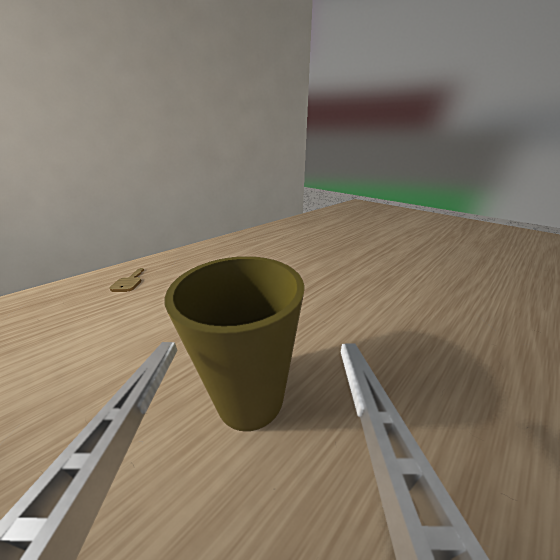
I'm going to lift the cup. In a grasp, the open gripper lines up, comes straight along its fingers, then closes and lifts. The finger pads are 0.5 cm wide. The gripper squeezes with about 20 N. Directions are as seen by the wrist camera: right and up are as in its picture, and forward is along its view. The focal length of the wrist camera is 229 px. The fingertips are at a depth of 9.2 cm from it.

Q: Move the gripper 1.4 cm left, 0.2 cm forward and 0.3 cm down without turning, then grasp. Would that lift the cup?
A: No.
